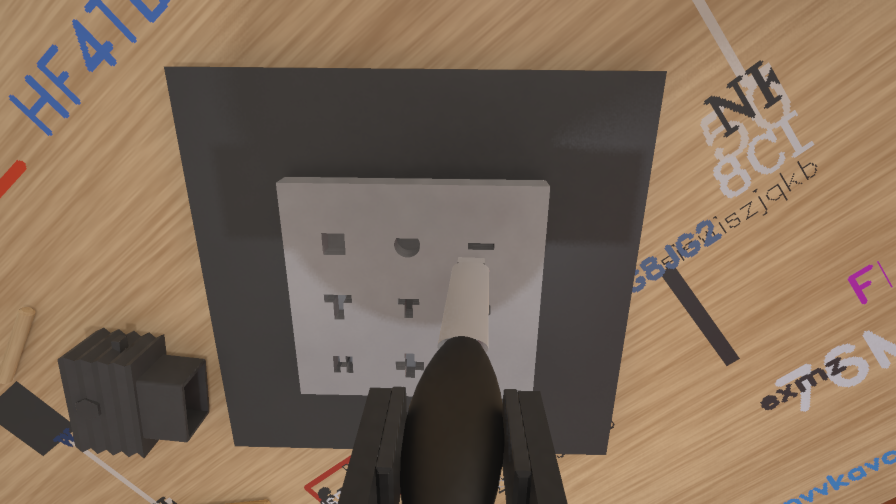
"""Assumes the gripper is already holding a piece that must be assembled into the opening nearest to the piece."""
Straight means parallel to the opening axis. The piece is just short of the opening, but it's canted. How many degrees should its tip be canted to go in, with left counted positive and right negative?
+3°
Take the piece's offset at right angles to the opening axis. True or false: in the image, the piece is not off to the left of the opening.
False
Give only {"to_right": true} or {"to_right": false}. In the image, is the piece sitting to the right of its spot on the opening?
{"to_right": false}
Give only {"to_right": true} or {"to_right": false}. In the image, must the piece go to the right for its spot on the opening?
{"to_right": true}
